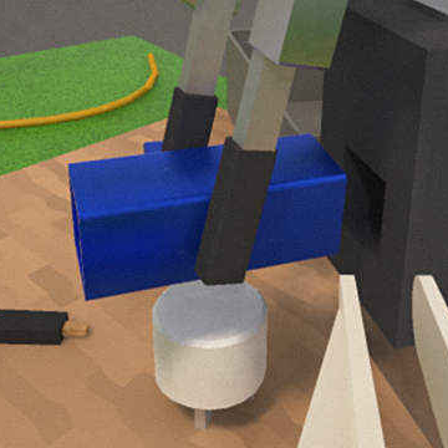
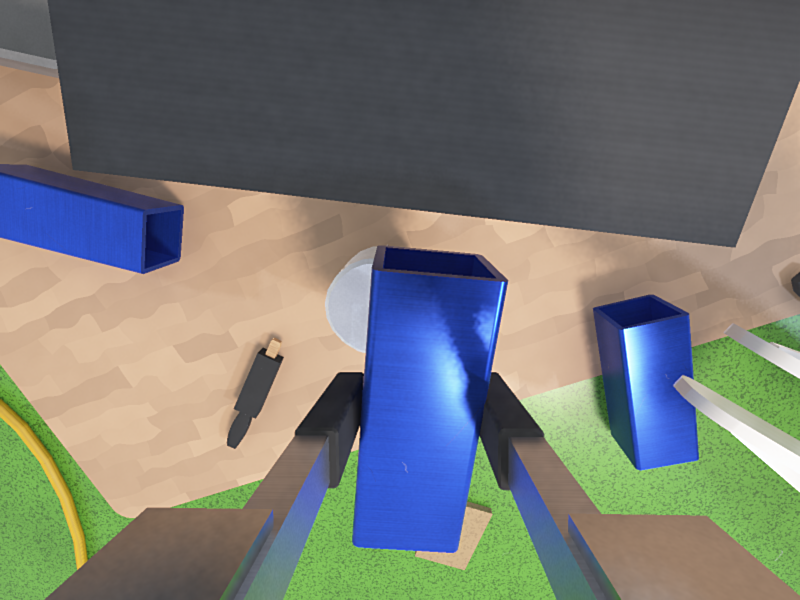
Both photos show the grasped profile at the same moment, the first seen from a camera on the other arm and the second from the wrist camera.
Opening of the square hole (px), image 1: (360, 202)
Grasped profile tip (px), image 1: (322, 192)
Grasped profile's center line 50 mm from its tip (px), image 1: (171, 215)
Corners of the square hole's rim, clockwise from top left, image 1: (344, 143), (386, 182), (378, 265), (339, 219)
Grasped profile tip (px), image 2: (434, 261)
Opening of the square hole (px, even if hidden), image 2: (424, 188)
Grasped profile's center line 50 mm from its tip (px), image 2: (413, 429)
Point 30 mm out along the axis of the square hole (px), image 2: (411, 297)
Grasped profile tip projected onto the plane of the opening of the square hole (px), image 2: (444, 192)
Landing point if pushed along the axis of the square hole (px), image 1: (369, 185)

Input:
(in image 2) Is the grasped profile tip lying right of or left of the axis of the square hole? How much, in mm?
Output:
Right, 5.0 mm

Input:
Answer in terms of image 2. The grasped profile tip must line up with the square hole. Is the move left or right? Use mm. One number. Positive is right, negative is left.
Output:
-5.0

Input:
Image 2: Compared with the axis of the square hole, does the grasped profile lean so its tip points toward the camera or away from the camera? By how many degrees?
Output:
Away, 0.2 degrees

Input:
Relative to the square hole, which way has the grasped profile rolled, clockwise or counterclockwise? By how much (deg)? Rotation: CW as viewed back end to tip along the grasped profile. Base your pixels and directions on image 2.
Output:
Clockwise, 3.8 degrees

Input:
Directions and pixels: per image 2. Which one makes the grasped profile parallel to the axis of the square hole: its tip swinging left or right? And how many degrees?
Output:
Right, 0.9 degrees

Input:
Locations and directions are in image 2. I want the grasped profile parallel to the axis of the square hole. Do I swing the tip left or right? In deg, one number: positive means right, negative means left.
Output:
0.9

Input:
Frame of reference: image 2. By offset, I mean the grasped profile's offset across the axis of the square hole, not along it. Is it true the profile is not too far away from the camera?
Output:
Yes

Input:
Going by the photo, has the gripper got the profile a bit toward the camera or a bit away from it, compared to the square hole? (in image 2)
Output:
A bit toward the camera, 8.9 mm.

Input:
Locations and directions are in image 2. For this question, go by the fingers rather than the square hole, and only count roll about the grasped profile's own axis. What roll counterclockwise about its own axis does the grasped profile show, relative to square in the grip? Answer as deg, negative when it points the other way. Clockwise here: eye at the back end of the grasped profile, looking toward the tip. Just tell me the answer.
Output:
-2.7

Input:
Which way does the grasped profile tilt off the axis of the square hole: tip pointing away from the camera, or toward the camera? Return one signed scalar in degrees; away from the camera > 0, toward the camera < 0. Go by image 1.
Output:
0.9
